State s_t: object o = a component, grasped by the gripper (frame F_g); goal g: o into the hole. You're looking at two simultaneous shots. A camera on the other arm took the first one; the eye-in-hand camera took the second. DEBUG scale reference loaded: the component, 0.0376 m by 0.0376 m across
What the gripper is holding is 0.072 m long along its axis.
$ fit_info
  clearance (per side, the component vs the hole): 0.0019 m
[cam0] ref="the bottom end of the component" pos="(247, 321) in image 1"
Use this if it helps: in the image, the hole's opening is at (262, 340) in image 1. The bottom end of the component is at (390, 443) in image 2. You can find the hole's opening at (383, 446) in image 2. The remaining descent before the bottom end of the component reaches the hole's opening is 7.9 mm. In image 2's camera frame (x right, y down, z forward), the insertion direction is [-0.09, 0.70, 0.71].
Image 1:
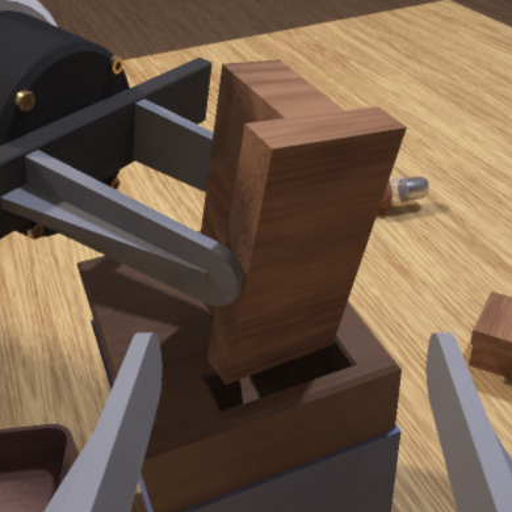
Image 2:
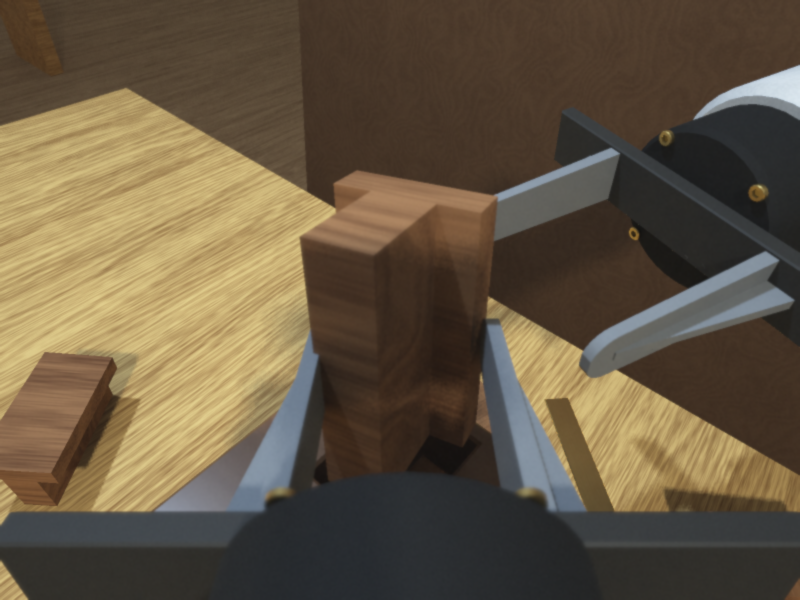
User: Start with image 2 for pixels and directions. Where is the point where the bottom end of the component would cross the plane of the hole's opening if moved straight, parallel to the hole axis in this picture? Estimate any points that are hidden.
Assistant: (388, 457)
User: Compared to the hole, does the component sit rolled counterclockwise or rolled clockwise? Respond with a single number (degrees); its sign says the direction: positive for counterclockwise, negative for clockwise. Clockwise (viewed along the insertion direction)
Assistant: 12
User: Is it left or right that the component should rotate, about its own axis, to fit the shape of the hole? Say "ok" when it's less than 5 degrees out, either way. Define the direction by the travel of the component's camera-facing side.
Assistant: left
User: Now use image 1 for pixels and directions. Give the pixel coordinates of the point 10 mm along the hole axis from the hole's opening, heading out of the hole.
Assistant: (260, 316)
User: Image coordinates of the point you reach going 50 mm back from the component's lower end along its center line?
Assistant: (277, 178)
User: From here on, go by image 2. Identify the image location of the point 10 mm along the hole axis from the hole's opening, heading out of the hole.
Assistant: (385, 428)
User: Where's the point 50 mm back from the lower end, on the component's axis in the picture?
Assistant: (386, 295)
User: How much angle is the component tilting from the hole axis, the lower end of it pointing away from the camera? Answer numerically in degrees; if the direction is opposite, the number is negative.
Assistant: -12
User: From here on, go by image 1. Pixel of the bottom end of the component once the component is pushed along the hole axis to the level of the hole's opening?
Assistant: (249, 340)
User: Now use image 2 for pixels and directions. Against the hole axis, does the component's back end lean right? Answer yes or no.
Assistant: no
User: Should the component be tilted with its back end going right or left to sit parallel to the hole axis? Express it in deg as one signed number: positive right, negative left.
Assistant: 6
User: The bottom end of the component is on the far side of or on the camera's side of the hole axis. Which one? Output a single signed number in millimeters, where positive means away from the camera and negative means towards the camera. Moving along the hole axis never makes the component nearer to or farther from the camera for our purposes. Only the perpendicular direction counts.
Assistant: -3.4
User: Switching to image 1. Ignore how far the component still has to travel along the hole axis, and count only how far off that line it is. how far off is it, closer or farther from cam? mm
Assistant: farther, 0.6 mm
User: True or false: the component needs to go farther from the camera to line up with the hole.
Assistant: False
